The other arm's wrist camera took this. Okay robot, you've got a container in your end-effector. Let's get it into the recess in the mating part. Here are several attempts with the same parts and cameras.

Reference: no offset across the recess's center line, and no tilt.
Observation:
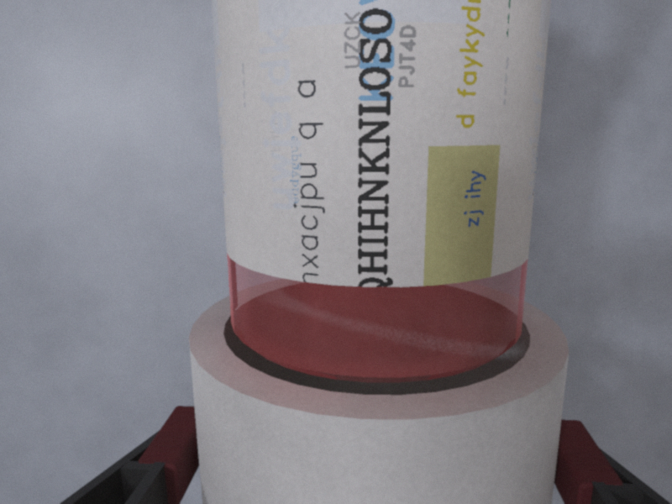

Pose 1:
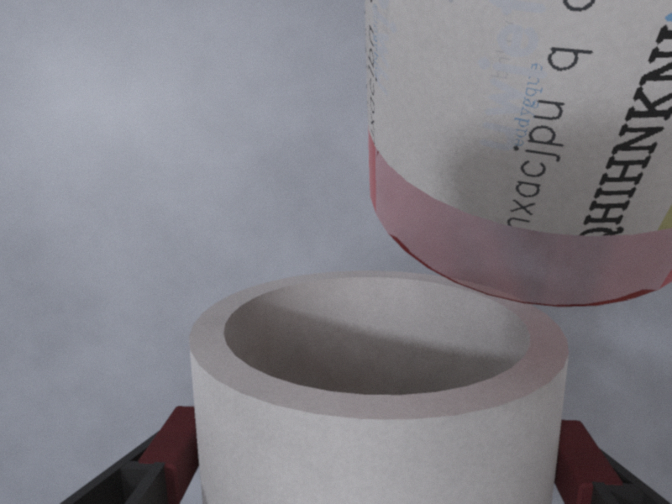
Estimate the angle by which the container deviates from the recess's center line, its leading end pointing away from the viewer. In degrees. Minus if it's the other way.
+32
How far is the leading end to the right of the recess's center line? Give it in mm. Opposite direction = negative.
+29.7
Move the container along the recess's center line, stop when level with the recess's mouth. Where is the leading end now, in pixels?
[513, 326]
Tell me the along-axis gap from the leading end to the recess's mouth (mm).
29.2

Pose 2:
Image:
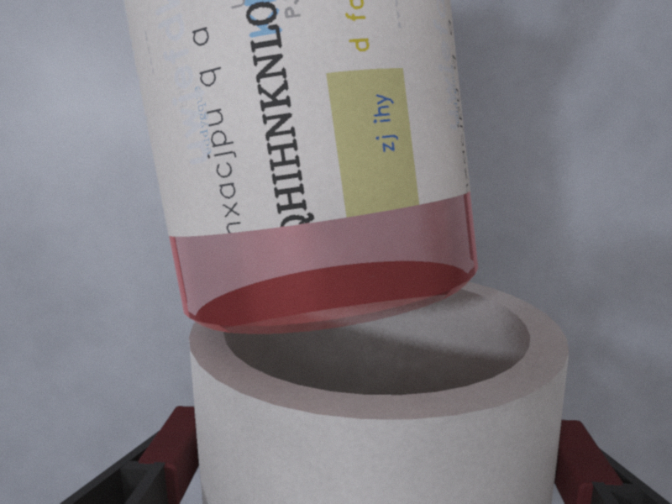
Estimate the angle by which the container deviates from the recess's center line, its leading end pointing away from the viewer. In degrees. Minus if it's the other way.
-5
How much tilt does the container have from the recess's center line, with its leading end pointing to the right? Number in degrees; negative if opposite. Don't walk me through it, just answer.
+8
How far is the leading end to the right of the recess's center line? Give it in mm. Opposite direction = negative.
-9.2
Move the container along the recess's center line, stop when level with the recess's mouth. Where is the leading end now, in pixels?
[331, 321]
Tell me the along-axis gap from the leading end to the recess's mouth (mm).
7.4

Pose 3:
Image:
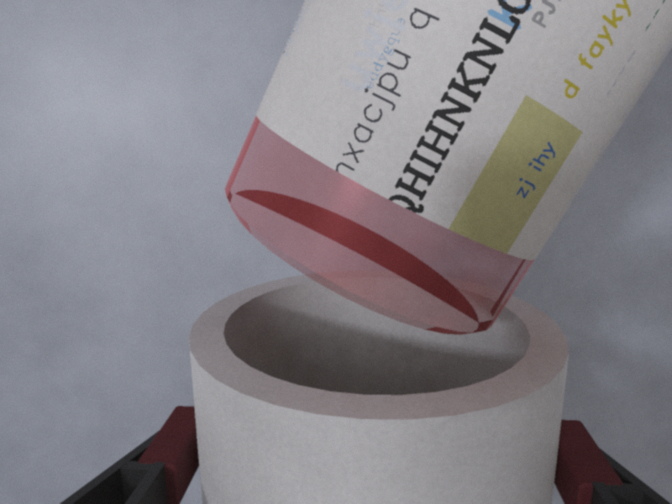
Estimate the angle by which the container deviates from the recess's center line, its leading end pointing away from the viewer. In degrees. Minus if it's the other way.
+2
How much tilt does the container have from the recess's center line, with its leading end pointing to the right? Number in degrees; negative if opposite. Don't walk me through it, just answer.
-27
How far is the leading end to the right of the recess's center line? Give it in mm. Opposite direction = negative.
-3.5
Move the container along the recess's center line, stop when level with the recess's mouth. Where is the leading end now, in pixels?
[357, 319]
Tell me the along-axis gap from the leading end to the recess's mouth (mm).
15.2

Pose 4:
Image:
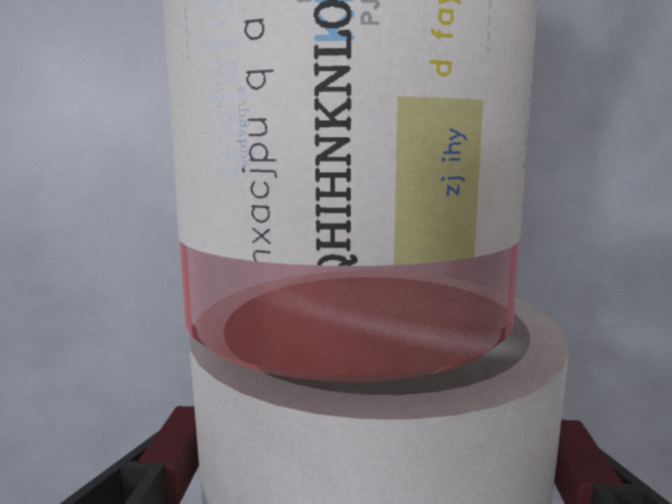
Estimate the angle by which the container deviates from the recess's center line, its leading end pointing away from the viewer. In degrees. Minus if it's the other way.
-2
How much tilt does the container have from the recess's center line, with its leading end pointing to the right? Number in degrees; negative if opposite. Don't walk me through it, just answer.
0
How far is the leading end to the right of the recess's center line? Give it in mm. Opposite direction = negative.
-5.4
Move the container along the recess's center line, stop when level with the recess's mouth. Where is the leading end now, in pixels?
[347, 340]
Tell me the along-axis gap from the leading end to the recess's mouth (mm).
5.4

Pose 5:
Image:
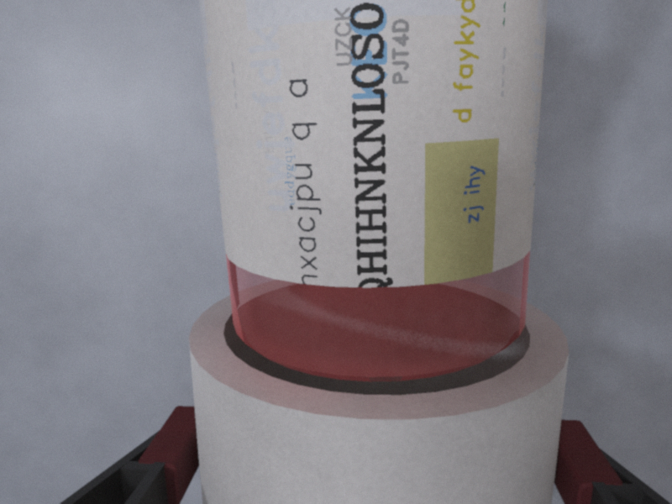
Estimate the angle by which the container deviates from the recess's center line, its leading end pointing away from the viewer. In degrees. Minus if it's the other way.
+2
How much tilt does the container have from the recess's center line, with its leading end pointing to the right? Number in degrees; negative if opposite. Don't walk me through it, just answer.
+2
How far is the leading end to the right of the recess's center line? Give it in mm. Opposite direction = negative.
+0.5
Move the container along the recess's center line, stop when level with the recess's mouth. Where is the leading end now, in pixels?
[375, 319]
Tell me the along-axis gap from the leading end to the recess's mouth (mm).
1.6

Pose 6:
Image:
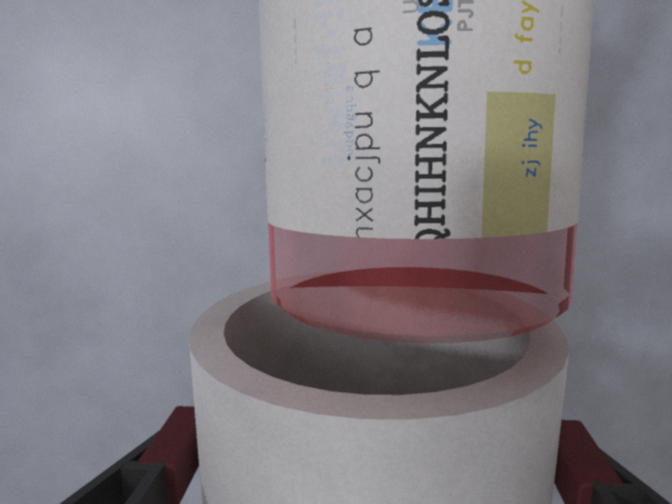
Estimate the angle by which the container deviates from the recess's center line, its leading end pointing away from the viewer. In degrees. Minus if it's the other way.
-3
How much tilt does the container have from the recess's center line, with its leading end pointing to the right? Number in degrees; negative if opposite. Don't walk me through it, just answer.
+1
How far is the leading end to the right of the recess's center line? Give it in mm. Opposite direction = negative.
+8.7
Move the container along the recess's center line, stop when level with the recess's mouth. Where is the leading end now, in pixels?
[413, 320]
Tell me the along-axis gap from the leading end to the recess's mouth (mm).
6.0

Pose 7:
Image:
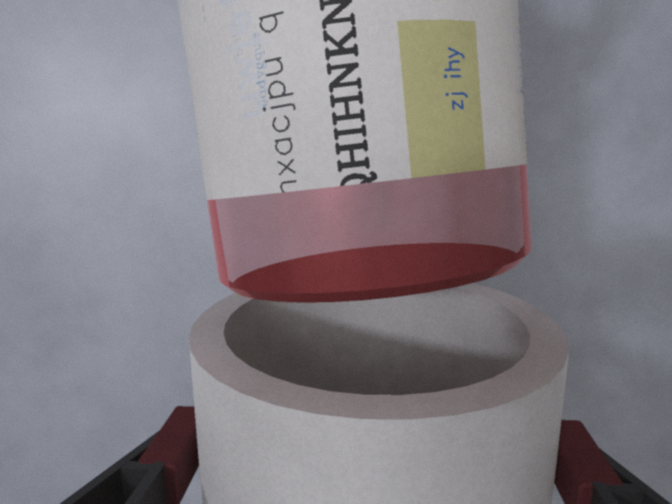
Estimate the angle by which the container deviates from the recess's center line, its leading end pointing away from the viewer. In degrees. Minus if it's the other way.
-5
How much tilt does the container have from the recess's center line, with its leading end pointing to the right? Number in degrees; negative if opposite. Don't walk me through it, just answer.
+6
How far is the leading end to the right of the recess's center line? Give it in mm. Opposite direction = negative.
-0.4
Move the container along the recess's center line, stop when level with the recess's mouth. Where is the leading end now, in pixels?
[371, 327]
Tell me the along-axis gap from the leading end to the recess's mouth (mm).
13.6
